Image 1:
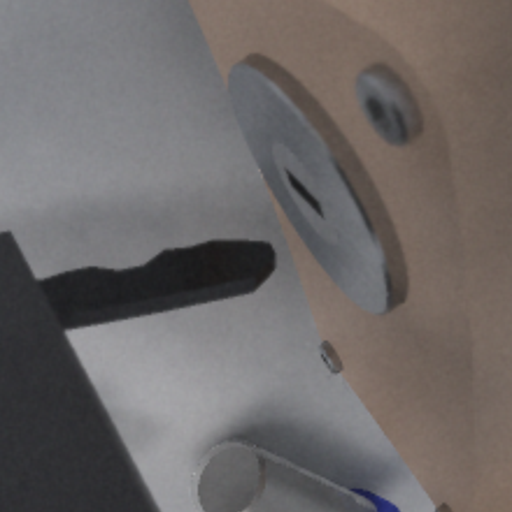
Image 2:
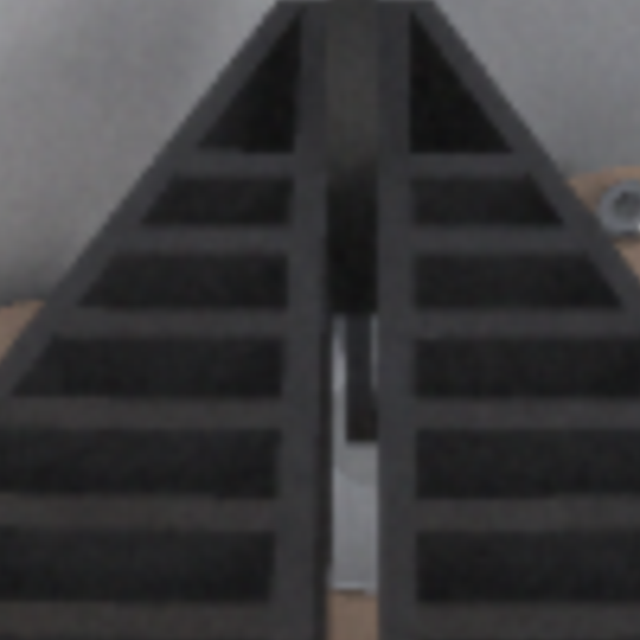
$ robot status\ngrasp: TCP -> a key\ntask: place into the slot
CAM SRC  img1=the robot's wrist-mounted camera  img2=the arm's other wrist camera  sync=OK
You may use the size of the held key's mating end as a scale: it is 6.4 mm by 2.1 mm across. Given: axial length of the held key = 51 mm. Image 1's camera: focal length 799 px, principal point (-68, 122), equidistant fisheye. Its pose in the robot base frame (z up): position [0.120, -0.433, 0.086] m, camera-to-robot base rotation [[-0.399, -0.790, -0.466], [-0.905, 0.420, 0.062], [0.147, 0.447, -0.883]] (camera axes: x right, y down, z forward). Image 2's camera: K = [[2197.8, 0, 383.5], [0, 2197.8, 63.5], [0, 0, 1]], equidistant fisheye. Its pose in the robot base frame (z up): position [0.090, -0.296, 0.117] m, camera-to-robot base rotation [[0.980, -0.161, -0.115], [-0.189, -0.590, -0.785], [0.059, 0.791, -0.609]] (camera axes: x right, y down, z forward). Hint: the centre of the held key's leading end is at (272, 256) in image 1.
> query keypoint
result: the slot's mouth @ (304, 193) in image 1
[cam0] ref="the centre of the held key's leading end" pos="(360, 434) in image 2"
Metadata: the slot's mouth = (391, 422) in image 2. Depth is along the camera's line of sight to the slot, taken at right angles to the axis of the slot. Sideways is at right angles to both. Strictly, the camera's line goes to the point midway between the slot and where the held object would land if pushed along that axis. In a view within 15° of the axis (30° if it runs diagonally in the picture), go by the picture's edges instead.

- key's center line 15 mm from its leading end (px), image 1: (126, 286)
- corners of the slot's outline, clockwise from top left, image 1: (284, 166), (319, 201), (325, 221), (291, 185)
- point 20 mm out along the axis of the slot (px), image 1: (141, 295)
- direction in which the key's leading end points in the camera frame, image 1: [0.98, -0.18, -0.10]
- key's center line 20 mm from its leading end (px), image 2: (357, 274)
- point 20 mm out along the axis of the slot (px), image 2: (311, 311)
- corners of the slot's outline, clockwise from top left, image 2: (372, 389), (404, 382), (410, 456), (377, 463)
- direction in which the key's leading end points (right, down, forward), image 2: [0.00, 0.72, 0.69]
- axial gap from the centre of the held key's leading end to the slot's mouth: 6.7 mm
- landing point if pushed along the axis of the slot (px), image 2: (385, 468)
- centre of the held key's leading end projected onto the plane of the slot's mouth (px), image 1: (327, 220)
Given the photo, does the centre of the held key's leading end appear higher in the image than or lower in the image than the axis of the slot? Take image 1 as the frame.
lower
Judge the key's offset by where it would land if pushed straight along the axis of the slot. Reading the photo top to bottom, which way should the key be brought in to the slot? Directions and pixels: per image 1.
Toward the top
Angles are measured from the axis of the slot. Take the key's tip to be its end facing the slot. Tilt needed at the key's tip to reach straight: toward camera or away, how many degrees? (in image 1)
Toward, 8°
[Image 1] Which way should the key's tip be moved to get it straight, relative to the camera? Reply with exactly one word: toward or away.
toward
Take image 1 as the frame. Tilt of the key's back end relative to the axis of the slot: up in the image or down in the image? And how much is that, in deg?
19° up
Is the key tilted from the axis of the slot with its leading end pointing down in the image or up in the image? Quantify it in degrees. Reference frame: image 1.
19° down
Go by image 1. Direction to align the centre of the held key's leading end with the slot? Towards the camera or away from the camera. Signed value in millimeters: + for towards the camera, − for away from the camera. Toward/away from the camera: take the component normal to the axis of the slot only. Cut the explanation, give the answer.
-2.4
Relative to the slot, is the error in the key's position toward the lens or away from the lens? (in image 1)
Toward the lens
